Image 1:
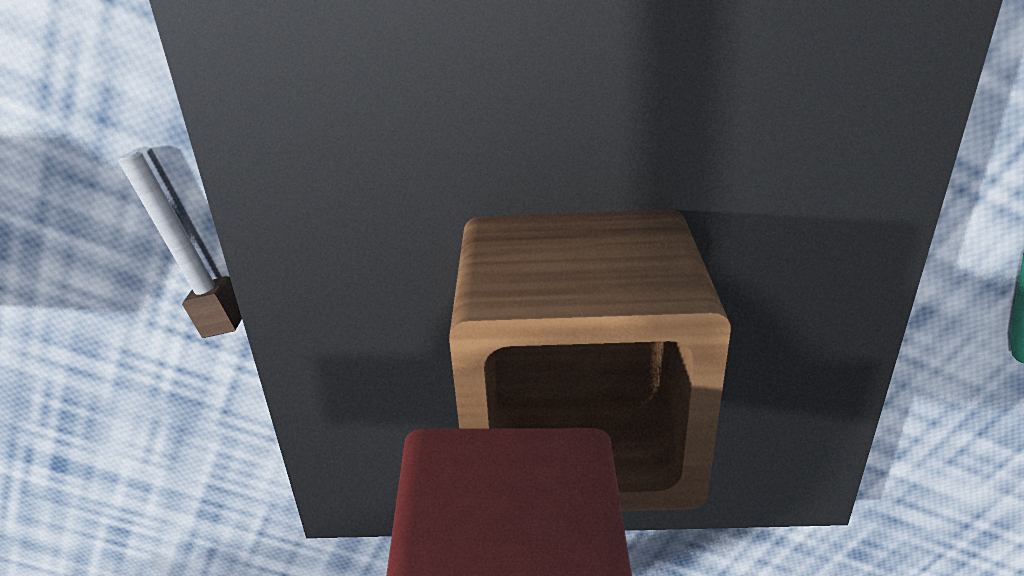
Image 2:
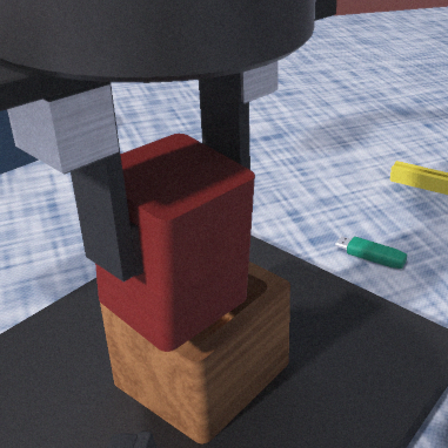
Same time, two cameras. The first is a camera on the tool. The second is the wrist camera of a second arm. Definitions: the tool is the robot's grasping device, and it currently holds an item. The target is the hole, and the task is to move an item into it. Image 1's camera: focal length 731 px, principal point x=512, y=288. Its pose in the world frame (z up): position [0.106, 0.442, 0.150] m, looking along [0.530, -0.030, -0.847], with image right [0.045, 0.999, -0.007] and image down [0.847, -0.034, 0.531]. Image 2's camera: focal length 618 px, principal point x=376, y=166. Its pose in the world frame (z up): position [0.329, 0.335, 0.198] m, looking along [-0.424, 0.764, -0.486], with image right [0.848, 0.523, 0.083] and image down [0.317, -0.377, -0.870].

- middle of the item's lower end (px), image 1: x=507, y=494
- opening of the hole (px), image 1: x=587, y=423
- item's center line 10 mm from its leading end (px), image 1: x=507, y=544
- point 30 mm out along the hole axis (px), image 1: x=604, y=562
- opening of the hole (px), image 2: x=198, y=292
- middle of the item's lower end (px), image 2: x=174, y=297
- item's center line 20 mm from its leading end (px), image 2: x=174, y=248
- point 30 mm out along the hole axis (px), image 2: x=193, y=221
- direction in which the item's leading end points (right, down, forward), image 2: [-0.16, 0.85, 0.51]
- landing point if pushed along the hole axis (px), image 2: x=177, y=323
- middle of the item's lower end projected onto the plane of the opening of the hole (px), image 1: x=508, y=448
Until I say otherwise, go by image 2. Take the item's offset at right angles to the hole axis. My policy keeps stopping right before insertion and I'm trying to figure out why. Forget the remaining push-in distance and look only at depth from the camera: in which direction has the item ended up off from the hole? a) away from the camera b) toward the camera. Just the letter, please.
b
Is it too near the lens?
Yes
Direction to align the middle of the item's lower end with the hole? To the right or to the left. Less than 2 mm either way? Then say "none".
right
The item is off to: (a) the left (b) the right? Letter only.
a
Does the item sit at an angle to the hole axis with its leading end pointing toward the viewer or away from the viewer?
away
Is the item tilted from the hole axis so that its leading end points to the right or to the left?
left
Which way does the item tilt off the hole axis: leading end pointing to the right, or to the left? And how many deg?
4° left
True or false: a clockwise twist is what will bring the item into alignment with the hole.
False
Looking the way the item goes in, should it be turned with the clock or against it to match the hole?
Against it
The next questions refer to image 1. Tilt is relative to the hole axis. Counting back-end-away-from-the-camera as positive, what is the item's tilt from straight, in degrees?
5 degrees
